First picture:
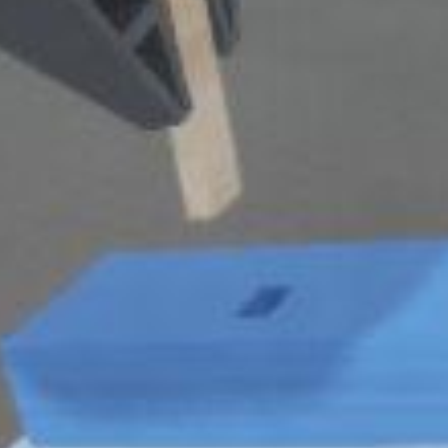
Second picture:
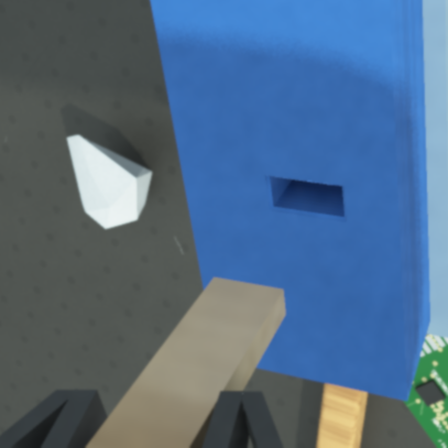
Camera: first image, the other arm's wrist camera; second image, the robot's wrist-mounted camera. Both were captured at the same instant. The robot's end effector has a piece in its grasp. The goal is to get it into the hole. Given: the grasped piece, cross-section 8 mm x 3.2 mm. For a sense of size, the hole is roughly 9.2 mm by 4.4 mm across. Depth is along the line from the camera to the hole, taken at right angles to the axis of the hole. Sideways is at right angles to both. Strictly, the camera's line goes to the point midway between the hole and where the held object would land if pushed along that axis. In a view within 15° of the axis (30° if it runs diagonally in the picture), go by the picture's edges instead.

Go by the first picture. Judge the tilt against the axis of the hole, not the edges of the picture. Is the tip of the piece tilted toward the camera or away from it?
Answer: away
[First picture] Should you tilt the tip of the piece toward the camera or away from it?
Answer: toward
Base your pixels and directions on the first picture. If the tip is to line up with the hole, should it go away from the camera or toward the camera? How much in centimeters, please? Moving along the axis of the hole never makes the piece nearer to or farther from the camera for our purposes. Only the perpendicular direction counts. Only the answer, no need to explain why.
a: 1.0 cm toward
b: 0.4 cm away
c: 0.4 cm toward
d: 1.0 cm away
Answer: c
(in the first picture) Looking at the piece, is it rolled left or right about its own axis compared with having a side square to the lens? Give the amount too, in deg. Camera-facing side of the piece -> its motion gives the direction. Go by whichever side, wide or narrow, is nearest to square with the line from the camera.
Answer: Can't tell exactly from this view: somewhere between 46 degrees left and 18 degrees left. I'd look again from closer, or from another side.
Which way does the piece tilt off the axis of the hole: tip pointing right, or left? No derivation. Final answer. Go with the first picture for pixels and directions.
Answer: left
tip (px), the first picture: (215, 204)
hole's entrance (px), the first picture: (264, 299)
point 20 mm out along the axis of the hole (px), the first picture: (225, 140)
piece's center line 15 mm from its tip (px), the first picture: (190, 82)
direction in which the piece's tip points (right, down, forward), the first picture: [0.10, 0.89, 0.45]
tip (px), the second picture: (249, 295)
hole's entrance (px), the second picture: (305, 198)
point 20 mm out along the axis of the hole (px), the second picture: (223, 328)
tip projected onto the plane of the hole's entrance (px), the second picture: (292, 226)
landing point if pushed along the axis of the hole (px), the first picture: (238, 292)
